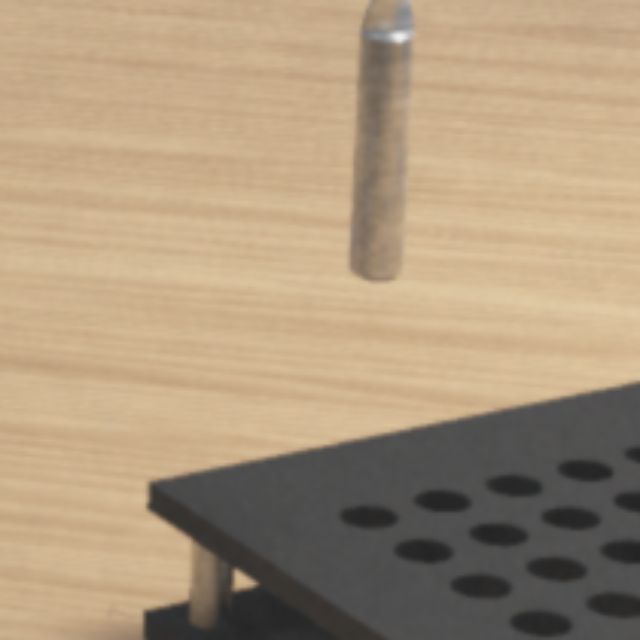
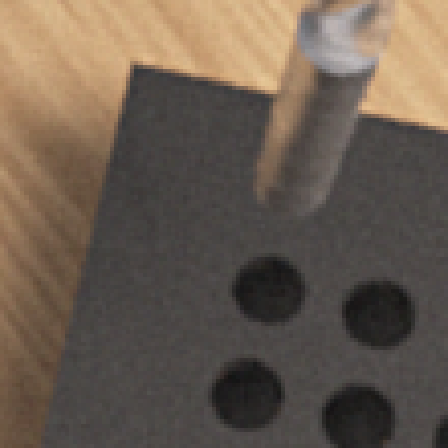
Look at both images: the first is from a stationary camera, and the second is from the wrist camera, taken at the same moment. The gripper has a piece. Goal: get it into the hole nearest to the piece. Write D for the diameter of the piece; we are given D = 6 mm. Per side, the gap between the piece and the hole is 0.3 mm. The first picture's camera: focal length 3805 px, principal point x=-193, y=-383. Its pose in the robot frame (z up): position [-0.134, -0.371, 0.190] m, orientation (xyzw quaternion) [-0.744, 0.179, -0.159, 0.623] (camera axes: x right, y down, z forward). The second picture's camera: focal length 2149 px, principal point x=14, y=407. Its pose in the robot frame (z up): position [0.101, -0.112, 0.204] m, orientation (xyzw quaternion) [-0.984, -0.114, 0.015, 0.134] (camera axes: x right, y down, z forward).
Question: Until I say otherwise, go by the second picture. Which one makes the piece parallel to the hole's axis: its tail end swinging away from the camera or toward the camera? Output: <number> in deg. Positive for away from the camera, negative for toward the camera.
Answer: 0.5
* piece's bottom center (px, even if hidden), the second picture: x=289, y=183
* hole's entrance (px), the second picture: x=268, y=289
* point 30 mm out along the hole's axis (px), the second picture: x=313, y=164
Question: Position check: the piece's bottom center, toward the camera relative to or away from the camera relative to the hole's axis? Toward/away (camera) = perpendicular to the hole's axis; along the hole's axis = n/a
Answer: toward
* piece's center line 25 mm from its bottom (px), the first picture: x=386, y=54
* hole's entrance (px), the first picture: x=368, y=516
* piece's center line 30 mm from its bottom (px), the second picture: x=347, y=15
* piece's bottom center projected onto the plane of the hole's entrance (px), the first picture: x=365, y=523
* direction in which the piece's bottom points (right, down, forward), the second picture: [0.00, 0.26, 0.97]
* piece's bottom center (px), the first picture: x=375, y=274
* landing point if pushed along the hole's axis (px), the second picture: x=250, y=300
